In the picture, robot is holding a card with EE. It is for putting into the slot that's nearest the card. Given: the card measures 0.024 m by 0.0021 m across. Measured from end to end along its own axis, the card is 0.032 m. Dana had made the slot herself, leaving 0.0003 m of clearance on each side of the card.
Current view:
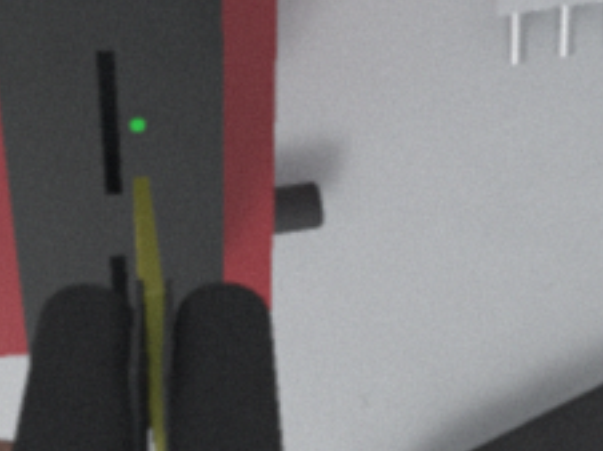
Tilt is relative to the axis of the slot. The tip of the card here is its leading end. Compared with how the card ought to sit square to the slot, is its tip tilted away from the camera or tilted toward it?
Away from the camera
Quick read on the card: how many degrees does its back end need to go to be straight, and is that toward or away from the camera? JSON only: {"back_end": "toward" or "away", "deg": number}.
{"back_end": "away", "deg": 6}
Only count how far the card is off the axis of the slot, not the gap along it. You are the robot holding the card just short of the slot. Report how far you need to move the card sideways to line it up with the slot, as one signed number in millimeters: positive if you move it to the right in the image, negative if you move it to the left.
-3.2 mm
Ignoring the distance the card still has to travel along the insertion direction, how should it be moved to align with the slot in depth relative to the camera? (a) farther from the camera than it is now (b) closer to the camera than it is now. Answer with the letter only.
b
